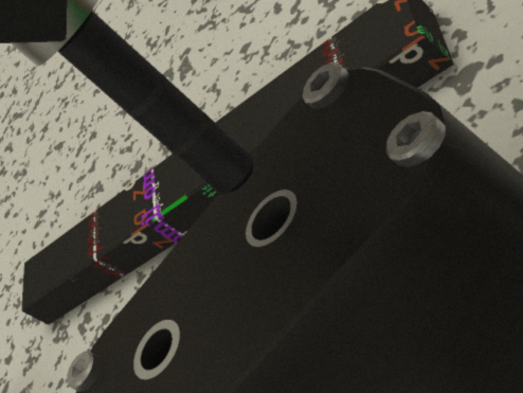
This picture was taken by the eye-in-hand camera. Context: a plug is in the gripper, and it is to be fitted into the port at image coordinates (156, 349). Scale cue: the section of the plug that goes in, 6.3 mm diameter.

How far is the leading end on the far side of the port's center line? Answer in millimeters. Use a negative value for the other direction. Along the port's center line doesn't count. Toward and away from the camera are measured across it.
-9.6

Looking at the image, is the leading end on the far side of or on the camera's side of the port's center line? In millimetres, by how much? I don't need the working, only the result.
Camera's side, 9.6 mm

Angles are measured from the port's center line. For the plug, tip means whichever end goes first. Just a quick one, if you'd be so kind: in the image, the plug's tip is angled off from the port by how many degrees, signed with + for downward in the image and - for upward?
+6°

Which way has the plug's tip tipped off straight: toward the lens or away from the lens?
Toward the lens, by 6°.

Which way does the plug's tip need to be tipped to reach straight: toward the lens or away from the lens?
Away from the lens, by 6°.

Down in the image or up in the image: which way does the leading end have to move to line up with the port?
Down

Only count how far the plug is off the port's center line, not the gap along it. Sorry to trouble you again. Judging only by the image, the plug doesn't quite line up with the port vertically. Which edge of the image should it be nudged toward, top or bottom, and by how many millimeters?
Bottom, 26.0 mm

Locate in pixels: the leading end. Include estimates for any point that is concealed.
(239, 178)

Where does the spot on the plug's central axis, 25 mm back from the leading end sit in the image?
(99, 53)

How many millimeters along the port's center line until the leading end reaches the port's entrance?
10.2 mm

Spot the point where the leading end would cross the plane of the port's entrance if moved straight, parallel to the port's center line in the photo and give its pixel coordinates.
(293, 217)

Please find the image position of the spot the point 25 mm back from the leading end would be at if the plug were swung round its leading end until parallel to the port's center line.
(92, 73)

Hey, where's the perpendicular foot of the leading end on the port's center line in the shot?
(103, 318)
